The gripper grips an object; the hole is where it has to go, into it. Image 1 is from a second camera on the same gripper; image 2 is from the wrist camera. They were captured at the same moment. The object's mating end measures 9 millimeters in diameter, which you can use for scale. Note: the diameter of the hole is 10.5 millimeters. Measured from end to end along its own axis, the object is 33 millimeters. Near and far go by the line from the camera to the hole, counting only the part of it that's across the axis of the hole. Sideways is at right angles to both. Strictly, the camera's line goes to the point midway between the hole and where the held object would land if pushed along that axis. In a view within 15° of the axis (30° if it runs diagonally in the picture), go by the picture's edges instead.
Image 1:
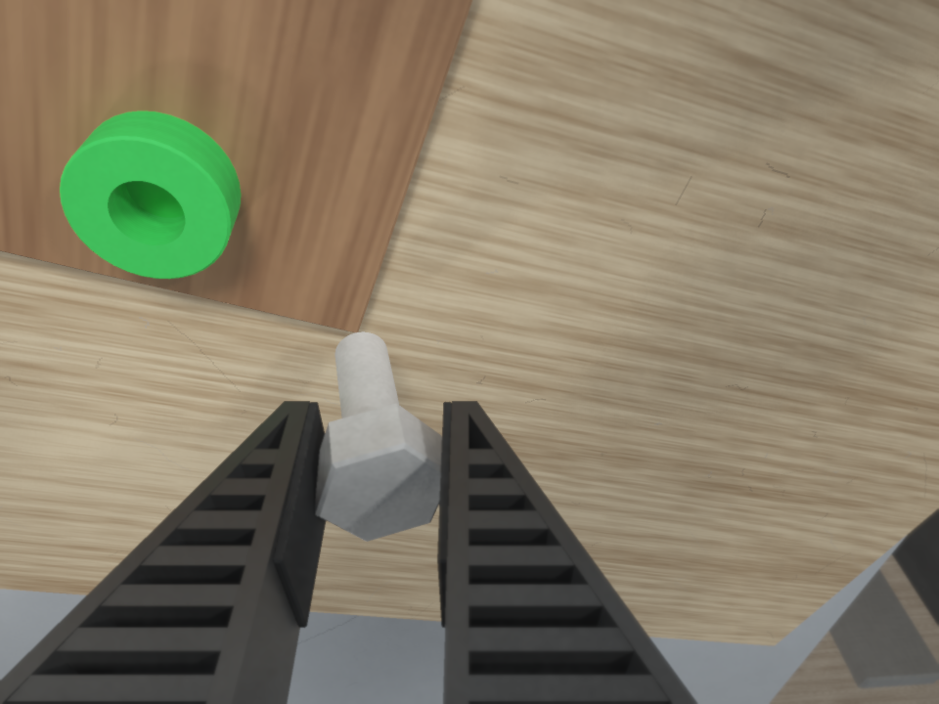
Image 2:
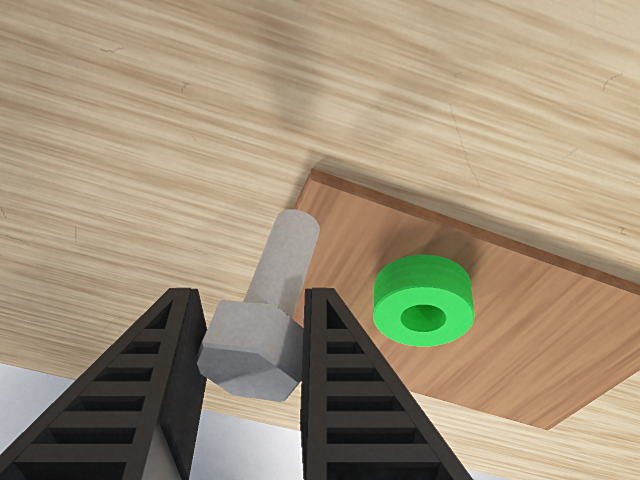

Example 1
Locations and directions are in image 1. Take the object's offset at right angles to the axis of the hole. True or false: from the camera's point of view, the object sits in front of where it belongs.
False

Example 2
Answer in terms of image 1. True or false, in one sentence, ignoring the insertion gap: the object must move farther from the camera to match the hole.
False, it must not move farther from the camera.

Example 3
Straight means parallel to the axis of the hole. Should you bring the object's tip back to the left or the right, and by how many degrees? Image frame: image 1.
The right, 6°

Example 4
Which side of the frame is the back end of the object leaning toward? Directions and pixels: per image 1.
Right

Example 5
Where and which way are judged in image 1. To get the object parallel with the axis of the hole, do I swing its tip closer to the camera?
yes

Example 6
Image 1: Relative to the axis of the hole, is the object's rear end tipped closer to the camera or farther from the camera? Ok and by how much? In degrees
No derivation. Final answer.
7 deg closer
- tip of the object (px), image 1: (361, 353)
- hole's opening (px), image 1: (146, 214)
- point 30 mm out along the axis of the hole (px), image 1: (71, 347)
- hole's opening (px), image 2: (423, 318)
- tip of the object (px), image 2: (297, 225)
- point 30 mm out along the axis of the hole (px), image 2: (427, 443)
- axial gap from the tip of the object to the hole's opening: 0.8 mm
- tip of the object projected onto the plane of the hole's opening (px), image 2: (298, 222)
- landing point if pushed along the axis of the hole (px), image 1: (361, 350)

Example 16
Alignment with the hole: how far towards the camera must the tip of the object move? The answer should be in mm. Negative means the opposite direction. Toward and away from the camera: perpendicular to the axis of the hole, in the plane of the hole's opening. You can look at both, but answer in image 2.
-28.3

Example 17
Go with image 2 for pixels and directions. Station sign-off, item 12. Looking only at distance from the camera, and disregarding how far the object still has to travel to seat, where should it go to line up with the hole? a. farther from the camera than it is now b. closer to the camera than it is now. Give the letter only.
a

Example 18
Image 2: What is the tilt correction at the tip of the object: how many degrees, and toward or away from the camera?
4° away from the camera

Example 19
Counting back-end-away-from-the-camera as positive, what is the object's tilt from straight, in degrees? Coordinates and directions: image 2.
4 degrees
